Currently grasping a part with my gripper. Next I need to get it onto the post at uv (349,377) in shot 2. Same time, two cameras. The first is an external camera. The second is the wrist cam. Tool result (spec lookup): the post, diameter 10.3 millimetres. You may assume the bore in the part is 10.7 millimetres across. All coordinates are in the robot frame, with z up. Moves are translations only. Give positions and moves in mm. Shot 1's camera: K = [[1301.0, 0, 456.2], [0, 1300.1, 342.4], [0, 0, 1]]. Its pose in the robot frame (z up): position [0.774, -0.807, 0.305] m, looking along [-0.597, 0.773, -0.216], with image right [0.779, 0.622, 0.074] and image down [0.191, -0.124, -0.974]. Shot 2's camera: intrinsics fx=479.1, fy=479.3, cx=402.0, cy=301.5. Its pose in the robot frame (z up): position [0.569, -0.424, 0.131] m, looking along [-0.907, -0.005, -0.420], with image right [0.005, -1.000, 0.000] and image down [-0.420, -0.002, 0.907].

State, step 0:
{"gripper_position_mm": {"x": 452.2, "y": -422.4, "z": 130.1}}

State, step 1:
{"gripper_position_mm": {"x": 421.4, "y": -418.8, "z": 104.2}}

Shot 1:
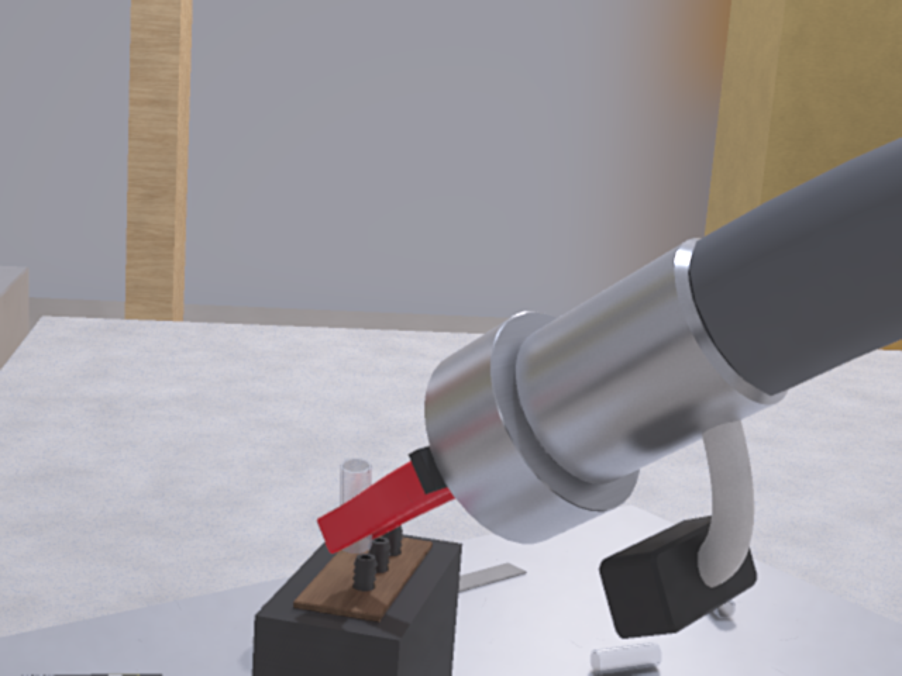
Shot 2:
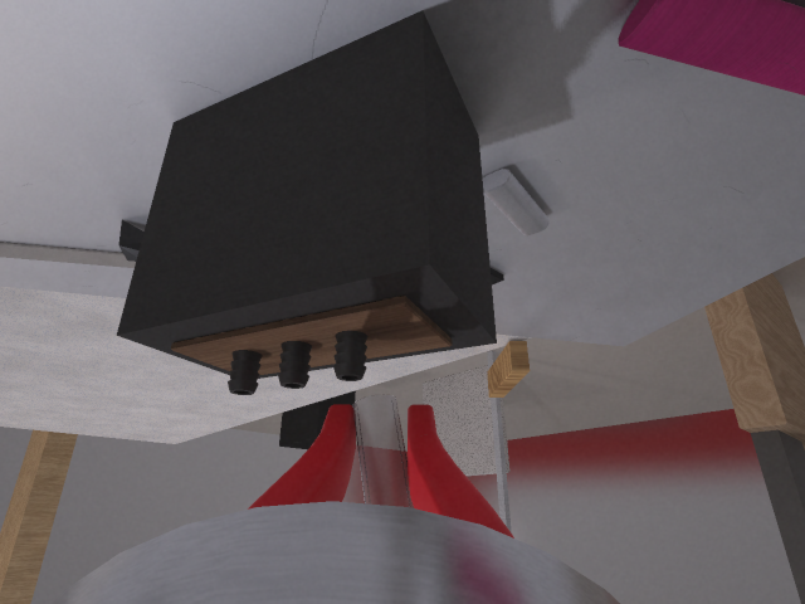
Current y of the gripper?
-418.8
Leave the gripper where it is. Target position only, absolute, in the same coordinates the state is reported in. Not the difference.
{"x": 421.4, "y": -418.8, "z": 104.2}
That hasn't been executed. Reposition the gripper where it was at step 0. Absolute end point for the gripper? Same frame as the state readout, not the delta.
{"x": 452.2, "y": -422.4, "z": 130.1}
